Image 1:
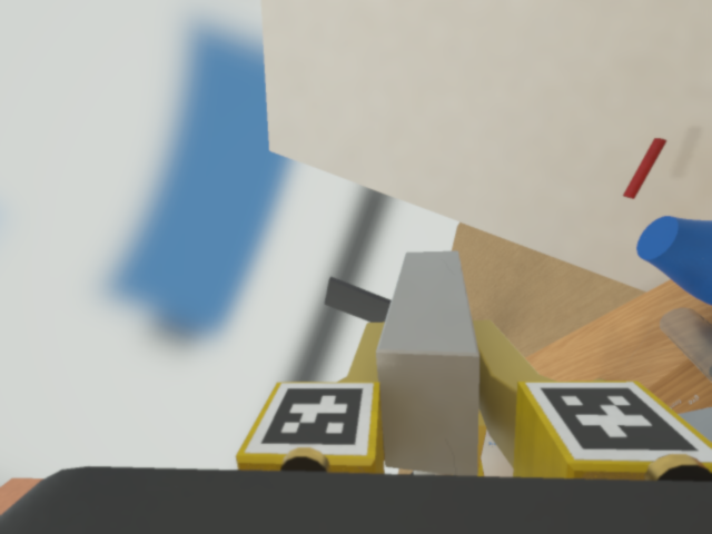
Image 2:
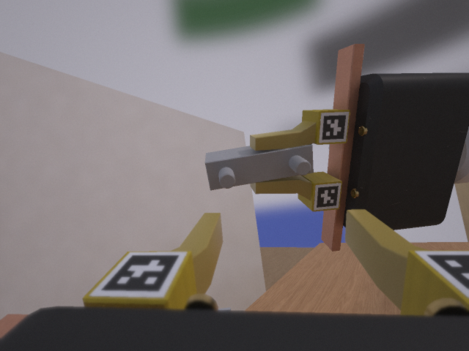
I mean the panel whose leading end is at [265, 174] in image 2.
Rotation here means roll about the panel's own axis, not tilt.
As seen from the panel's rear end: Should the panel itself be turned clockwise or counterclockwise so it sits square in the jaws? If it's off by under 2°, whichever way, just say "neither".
Counterclockwise
